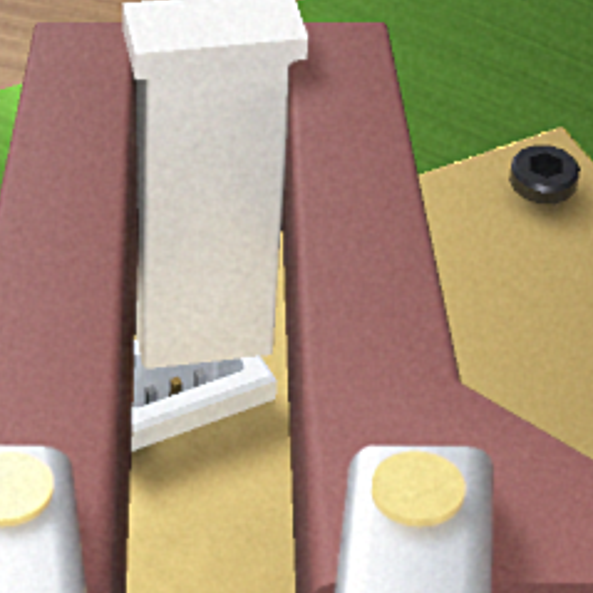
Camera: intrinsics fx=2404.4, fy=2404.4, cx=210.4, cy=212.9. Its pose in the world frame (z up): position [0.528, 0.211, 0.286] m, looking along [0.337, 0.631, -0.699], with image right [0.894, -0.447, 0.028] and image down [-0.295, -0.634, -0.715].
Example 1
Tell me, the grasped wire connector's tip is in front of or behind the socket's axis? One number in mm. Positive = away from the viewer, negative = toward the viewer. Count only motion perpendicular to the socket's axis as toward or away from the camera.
-6.5

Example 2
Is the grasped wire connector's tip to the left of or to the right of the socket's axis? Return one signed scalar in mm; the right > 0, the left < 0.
+1.8

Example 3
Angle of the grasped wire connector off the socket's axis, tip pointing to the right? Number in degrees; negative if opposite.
0

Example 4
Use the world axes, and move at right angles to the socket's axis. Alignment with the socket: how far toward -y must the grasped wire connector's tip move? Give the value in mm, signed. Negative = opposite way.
-6.6

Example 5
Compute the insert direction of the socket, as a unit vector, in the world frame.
[0.00, 0.00, -1.00]

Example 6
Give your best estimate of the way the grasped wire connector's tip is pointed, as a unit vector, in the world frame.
[-0.02, -0.04, -1.00]

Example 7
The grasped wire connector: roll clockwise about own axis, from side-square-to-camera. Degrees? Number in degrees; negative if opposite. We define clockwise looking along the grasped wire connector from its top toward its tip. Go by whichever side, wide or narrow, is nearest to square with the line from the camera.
-12

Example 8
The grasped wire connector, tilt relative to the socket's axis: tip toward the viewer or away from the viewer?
toward

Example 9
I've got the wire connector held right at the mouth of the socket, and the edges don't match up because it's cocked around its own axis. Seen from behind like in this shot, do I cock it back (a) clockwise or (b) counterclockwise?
b

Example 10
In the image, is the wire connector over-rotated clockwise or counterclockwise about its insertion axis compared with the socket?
clockwise

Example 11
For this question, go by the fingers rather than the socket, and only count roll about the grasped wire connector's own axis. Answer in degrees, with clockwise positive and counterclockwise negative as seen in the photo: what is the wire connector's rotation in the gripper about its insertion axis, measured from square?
-10°

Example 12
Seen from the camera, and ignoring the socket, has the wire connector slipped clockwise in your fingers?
No
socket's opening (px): x=176, y=367
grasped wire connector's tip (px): x=203, y=341
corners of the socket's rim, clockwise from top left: x=104, y=365, x=218, y=325, x=247, y=369, x=132, y=410
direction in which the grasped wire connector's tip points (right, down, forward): [-0.03, 0.74, 0.67]
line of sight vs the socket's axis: 42°
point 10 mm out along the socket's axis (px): x=178, y=271
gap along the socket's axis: 9.9 mm
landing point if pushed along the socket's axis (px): x=199, y=435
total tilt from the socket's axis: 2°
